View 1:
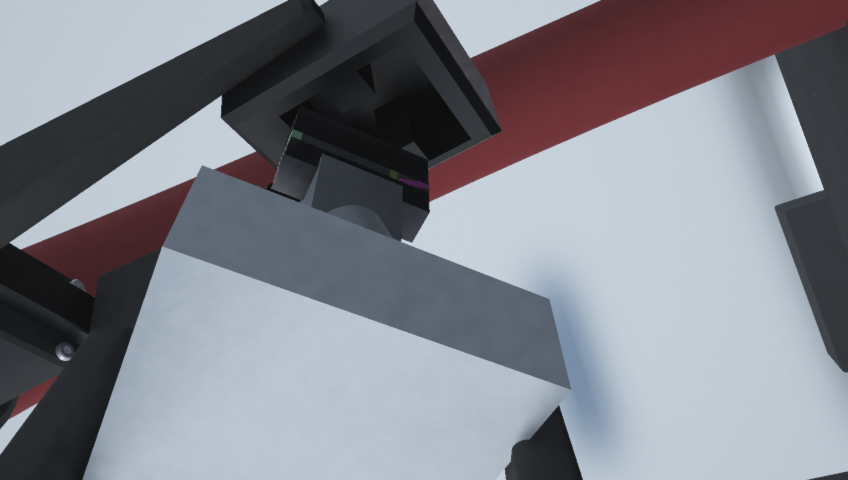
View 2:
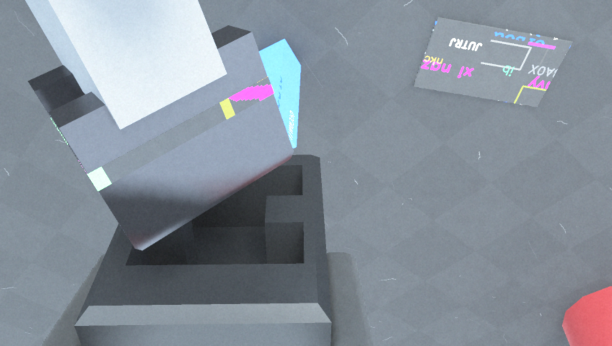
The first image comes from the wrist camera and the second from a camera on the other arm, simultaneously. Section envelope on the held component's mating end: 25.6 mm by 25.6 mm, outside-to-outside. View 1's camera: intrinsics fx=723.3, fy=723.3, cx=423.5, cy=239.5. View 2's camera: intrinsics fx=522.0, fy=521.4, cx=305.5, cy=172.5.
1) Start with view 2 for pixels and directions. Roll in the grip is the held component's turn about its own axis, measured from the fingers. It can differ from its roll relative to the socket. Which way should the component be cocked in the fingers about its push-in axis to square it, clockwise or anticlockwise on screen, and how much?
anticlockwise, 26°
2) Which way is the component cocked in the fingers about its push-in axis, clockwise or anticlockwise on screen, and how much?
clockwise, 26°
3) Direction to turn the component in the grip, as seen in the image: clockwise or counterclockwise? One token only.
counterclockwise
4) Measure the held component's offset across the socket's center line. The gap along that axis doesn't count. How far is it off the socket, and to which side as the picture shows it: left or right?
5 mm to the left
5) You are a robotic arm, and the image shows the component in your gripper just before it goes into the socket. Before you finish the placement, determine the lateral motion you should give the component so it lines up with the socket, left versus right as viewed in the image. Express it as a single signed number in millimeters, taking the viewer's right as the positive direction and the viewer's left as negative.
+5 mm
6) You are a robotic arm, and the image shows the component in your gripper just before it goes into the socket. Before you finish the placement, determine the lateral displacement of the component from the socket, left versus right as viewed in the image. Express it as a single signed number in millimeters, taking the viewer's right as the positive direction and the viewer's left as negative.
-5 mm
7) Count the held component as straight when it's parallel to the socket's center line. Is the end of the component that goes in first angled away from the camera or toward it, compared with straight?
toward
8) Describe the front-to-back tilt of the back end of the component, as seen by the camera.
Leaning away from the camera
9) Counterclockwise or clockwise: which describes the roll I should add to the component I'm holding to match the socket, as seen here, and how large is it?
Clockwise, 34°.
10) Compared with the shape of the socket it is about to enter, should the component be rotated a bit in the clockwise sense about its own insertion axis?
Yes
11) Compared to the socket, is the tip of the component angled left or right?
Right.
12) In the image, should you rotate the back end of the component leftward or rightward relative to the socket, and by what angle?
Rightward, 15°
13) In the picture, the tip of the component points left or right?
right
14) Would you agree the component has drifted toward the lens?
Yes
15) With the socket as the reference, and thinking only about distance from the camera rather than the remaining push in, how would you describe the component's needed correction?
Further from the camera
